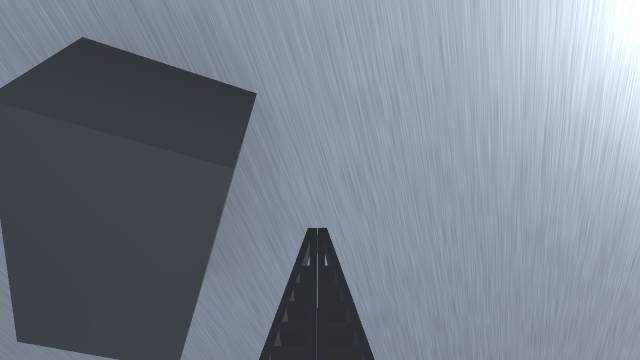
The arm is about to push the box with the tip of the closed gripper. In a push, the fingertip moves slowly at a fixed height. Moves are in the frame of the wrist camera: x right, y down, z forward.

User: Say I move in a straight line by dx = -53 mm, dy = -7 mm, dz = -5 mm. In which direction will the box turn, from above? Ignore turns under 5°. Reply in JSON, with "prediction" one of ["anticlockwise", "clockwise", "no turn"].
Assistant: {"prediction": "no turn"}

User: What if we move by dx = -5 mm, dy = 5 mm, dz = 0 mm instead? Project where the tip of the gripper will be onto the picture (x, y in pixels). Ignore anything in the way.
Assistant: (304, 244)

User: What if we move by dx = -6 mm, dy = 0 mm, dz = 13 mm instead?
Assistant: (304, 228)

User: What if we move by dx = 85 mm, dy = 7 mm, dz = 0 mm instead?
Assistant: (525, 248)

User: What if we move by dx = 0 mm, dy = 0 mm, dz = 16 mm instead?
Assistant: (317, 227)

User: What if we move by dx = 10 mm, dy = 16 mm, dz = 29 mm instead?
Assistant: (337, 258)
